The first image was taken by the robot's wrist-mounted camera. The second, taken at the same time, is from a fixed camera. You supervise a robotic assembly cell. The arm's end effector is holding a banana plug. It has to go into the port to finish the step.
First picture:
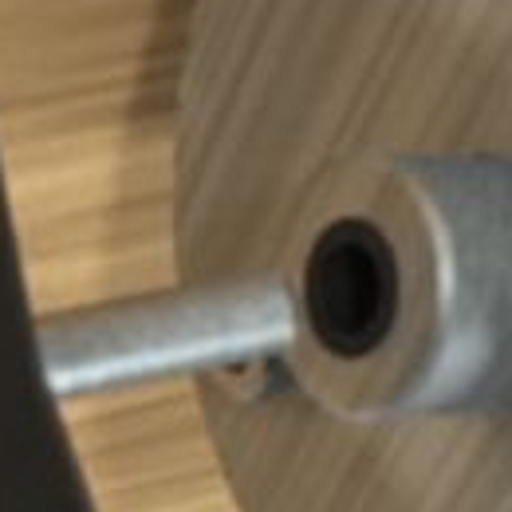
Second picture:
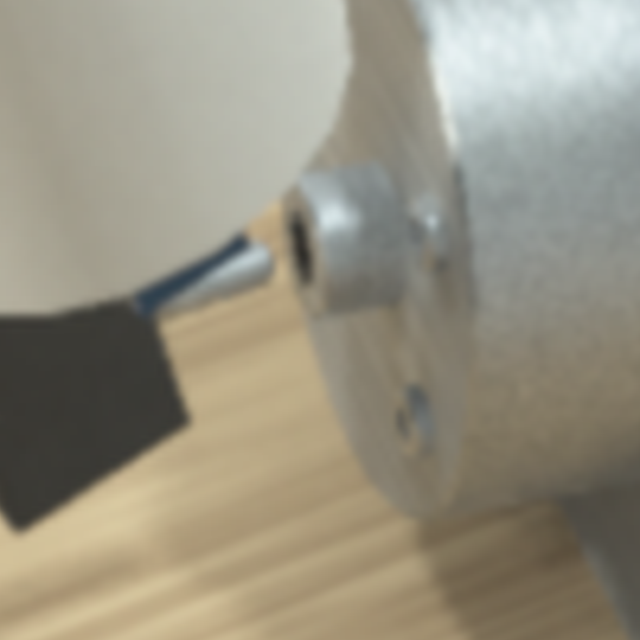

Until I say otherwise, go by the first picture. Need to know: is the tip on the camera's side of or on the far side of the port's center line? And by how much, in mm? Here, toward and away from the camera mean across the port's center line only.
1 mm to the far side
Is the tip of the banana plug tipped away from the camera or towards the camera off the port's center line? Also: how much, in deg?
9° towards
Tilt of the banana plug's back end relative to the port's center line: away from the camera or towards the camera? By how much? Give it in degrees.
9° away
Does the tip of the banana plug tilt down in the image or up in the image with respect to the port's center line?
up
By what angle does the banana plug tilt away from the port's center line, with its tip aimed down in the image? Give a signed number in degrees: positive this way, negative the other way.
-10
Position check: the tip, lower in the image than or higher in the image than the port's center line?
lower
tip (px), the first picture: [281, 307]
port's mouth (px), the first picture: [350, 288]
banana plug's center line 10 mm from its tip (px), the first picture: [80, 351]
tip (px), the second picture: [267, 260]
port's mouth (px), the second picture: [301, 248]
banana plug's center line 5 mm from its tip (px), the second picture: [216, 278]
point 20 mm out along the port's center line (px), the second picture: [77, 287]
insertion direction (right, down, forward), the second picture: [0.95, -0.21, 0.21]
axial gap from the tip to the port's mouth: 3 mm
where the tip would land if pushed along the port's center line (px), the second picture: [305, 253]
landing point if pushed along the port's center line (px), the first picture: [342, 305]
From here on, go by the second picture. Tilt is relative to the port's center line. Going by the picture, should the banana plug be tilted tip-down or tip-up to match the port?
tip-down
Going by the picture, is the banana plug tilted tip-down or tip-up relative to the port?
tip-up
